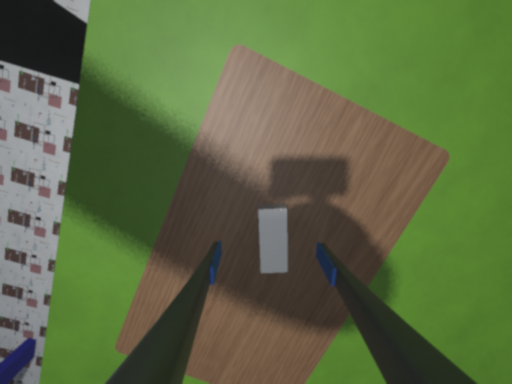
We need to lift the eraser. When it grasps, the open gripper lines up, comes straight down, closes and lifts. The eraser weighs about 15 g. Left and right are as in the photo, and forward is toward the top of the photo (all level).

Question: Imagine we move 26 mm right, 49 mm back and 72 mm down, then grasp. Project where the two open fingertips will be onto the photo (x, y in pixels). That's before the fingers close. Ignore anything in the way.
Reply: (263, 260) and (320, 261)

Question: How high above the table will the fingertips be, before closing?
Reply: 10 mm

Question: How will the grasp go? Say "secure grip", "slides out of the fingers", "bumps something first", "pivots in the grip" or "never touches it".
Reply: bumps something first

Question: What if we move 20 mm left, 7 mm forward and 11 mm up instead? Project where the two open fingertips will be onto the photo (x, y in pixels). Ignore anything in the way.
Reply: (177, 245) and (282, 246)

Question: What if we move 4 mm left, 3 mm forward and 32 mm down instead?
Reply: (222, 221) and (298, 222)

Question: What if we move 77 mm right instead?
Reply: (361, 246) and (453, 248)

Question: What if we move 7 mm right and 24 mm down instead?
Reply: (236, 230) and (316, 231)

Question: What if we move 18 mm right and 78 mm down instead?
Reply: (253, 206) and (312, 207)

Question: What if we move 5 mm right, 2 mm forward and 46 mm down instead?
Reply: (236, 215) and (306, 216)
